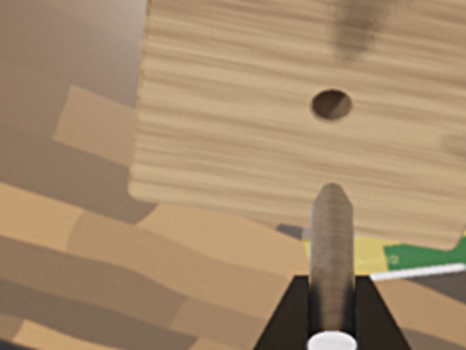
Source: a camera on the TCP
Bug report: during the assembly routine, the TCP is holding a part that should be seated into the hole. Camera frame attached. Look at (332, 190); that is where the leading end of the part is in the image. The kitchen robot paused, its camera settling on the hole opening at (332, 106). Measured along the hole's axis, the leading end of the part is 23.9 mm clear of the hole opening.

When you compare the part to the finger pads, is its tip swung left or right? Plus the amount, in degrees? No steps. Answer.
0 degrees

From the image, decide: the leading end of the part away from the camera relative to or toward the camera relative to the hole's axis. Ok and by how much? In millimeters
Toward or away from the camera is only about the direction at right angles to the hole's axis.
0.2 mm away

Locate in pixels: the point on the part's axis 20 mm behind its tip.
(332, 273)

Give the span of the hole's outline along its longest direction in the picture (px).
40

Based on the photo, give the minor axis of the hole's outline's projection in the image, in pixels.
31

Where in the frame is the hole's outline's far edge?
(332, 121)

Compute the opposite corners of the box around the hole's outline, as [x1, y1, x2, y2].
[312, 91, 352, 121]

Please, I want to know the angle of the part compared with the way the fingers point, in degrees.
23

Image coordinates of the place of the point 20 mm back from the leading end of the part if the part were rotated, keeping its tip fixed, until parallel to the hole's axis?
(332, 273)

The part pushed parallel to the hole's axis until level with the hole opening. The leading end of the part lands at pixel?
(332, 107)

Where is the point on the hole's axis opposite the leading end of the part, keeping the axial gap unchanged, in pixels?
(332, 190)
